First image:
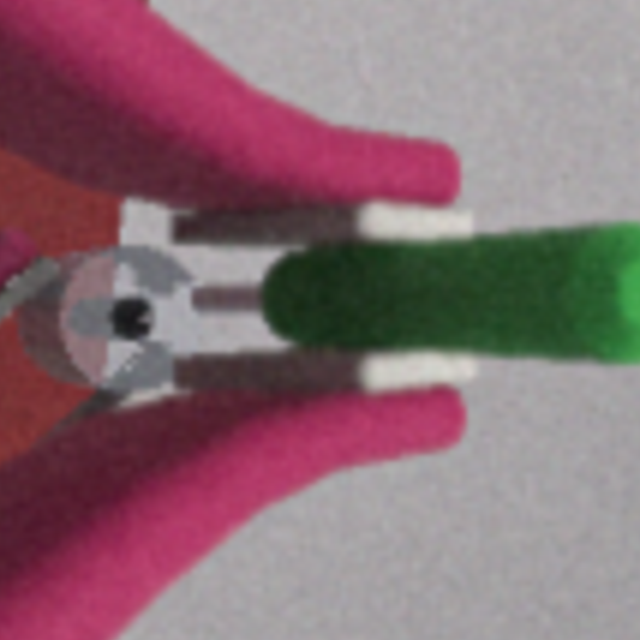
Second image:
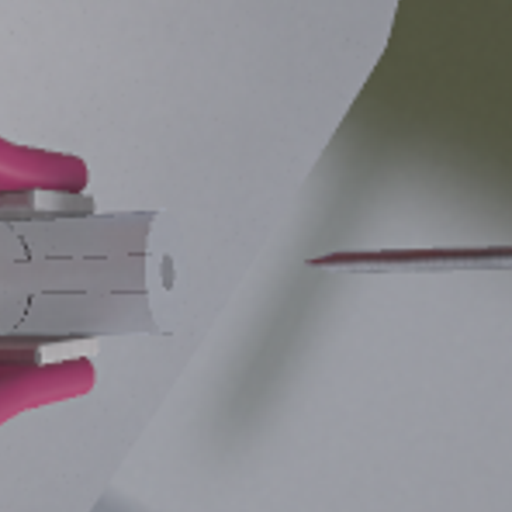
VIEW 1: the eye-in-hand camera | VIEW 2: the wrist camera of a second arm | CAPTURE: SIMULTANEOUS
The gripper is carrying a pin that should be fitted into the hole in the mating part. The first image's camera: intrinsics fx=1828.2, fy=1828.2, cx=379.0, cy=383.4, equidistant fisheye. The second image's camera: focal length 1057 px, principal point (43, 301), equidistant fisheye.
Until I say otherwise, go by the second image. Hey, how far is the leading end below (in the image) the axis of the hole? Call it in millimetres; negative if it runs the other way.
-0.5

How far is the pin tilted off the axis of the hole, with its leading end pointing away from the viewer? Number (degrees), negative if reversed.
0

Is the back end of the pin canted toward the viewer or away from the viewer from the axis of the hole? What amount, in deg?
0°

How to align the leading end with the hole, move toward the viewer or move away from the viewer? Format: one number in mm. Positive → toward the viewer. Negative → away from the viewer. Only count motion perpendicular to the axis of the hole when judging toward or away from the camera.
2.3

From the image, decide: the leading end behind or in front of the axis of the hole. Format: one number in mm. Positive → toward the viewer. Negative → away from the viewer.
-2.3
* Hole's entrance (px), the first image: (133, 318)
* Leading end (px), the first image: (191, 300)
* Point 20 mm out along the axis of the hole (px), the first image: (186, 319)
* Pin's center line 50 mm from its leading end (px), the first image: (393, 296)
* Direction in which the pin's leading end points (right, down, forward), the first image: [-0.38, -0.04, 0.93]
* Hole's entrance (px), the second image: (167, 272)
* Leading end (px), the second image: (304, 263)
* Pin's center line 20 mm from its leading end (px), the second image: (469, 258)
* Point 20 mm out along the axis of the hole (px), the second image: (326, 267)
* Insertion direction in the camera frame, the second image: [-0.89, 0.02, 0.45]
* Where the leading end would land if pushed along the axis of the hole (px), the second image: (173, 268)
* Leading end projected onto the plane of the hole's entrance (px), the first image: (146, 301)
